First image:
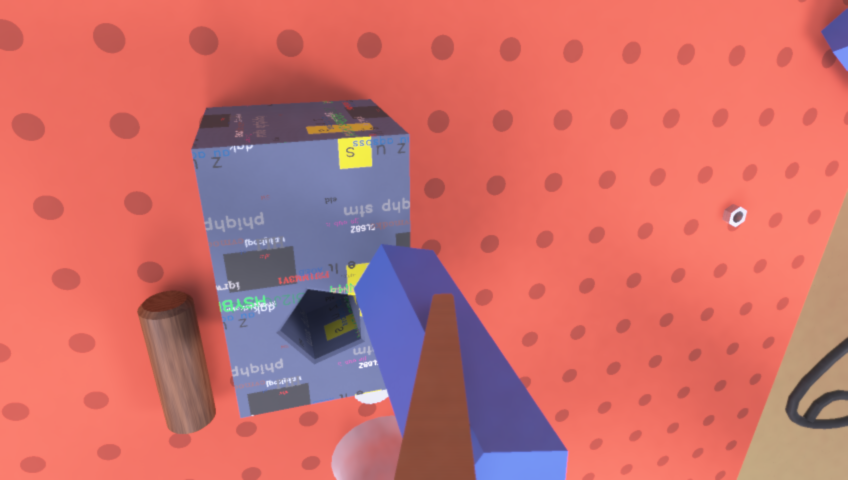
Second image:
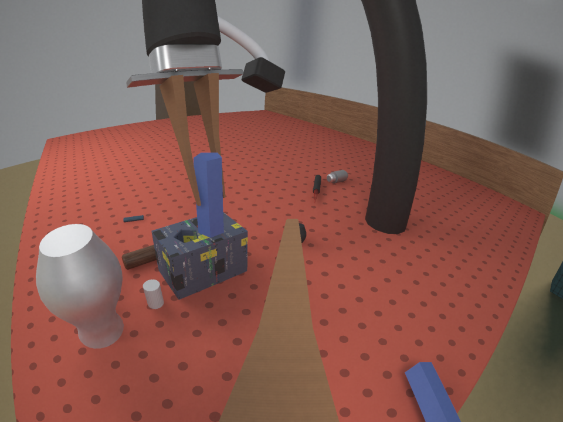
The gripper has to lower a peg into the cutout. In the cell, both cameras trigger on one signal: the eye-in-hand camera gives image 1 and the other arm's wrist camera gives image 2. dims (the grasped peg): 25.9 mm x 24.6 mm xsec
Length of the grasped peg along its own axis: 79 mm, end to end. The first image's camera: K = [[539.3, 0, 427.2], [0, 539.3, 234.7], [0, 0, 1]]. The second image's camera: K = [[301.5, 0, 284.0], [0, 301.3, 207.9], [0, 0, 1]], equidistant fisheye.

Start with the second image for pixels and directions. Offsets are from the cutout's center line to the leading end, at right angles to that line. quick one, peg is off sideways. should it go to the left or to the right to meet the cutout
to the left

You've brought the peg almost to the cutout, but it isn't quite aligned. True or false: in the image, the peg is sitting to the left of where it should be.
False

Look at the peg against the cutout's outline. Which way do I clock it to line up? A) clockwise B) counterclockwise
A

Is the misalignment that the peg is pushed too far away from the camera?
No

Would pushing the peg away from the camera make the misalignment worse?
No
